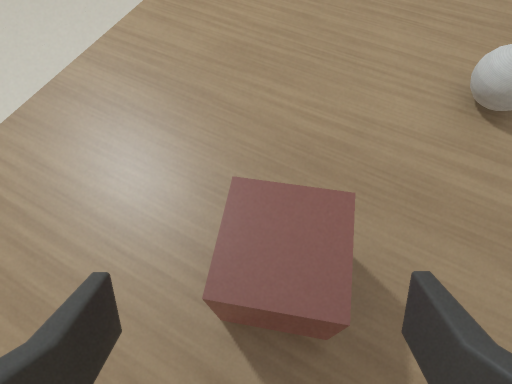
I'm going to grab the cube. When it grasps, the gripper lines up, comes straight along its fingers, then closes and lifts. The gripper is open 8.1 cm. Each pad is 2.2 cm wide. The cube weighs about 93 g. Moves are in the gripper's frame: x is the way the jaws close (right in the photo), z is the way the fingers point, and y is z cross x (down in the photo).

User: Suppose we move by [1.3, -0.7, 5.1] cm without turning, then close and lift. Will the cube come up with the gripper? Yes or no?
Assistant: Yes

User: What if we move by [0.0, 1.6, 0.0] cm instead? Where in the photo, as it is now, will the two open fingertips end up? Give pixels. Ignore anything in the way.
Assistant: [125, 346] and [398, 347]
